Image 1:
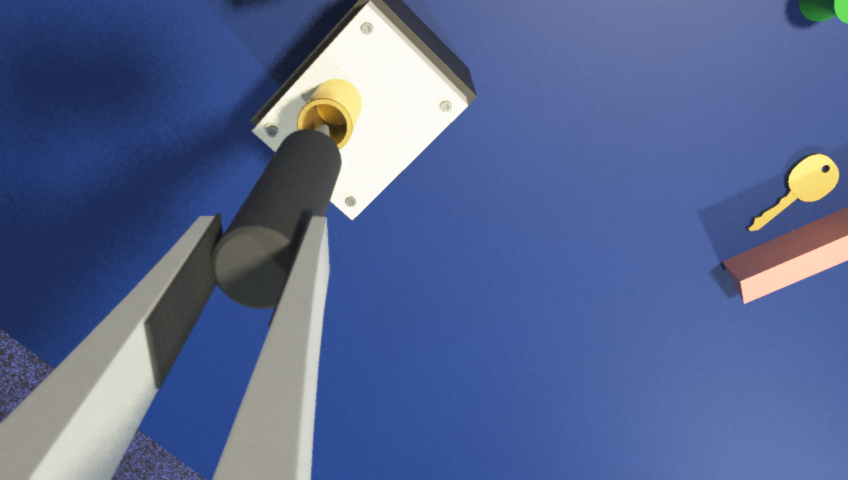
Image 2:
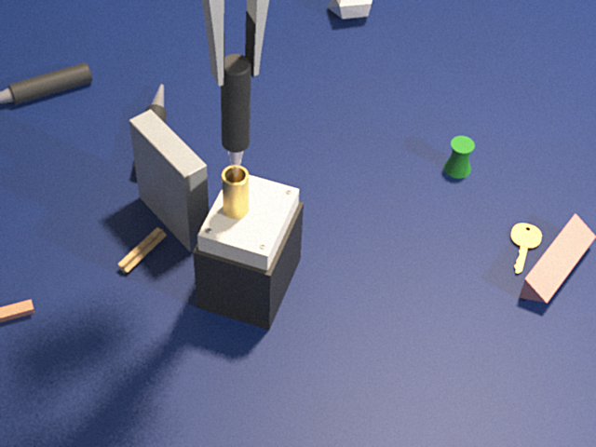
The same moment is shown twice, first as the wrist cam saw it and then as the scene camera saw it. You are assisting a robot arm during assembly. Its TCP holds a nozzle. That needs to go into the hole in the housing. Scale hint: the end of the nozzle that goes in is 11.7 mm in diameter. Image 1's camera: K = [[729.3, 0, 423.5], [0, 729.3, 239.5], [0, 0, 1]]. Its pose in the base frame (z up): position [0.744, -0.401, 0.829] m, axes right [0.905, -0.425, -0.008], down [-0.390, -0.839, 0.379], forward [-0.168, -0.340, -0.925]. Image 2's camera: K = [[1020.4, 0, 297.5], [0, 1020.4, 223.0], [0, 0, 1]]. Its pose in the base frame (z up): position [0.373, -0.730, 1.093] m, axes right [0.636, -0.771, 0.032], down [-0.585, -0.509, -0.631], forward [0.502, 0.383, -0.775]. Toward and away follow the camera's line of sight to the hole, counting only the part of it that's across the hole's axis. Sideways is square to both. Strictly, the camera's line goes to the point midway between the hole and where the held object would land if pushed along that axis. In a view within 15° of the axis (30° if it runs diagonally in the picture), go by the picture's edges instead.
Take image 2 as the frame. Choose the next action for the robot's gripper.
It's lined up and straight, so slide it straight in.
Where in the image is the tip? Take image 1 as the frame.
[324, 128]
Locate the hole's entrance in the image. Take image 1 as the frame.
[324, 126]
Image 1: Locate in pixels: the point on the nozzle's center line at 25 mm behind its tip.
[313, 152]
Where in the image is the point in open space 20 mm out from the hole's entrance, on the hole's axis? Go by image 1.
[315, 142]
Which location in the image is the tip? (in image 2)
[235, 175]
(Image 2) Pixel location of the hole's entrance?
[235, 174]
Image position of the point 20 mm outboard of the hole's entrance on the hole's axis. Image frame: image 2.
[234, 153]
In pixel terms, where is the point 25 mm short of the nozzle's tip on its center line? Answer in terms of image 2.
[235, 149]
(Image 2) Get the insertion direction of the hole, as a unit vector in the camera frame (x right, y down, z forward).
[-0.03, 0.63, 0.78]
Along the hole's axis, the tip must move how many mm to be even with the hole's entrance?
0.2 mm
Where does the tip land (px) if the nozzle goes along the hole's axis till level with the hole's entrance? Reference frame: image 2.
[235, 175]
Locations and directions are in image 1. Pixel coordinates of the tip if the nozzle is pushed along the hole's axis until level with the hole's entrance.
[324, 128]
